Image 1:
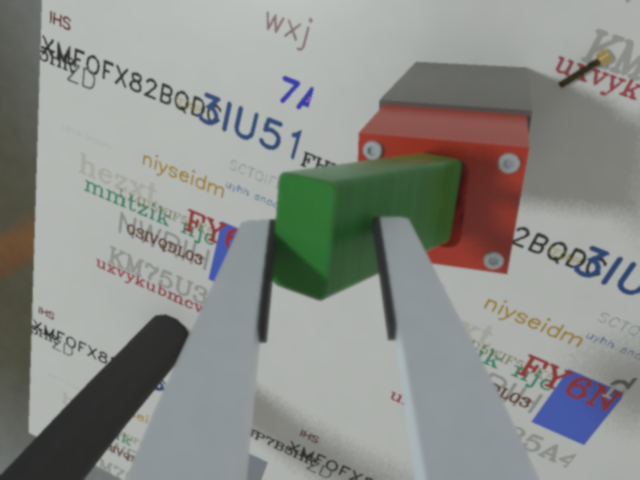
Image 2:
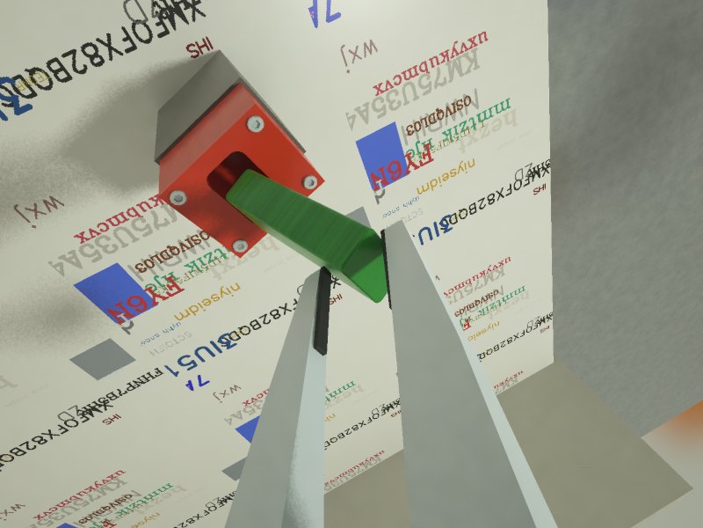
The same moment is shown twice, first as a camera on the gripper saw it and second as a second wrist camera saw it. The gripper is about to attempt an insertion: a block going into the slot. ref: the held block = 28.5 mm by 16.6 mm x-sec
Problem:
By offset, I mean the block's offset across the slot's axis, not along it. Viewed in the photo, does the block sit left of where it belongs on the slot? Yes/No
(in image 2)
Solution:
No
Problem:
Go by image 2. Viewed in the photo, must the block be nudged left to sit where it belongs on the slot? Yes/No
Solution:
Yes
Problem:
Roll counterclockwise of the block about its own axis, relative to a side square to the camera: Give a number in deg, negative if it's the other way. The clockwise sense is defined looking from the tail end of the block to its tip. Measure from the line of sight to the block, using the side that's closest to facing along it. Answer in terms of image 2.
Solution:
-10
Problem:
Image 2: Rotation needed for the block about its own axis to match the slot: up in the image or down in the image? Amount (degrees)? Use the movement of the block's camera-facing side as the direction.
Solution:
0 degrees
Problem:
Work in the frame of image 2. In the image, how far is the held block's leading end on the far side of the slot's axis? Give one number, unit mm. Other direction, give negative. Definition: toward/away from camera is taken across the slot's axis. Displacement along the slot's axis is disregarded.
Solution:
+4.0
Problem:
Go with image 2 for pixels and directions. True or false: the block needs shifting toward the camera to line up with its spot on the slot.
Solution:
True
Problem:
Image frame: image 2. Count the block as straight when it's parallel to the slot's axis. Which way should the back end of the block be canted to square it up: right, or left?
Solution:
It should be canted left.
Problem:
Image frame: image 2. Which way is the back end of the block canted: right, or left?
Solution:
It's canted right.
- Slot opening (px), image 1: (434, 203)
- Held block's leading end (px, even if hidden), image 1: (433, 197)
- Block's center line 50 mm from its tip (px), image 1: (356, 220)
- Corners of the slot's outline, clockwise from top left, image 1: (408, 155), (470, 161), (459, 249), (401, 241)
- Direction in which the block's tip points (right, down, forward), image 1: [0.57, -0.18, 0.80]
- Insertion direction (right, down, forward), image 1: [0.29, -0.42, 0.86]
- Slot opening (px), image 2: (247, 189)
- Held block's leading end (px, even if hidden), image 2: (257, 201)
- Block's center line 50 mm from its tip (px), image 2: (328, 241)
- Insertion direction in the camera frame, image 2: [-0.35, -0.53, 0.77]
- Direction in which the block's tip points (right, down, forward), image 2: [-0.67, -0.39, 0.63]
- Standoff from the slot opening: 6.0 mm
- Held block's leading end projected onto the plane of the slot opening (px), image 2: (254, 195)
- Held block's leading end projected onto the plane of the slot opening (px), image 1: (435, 191)
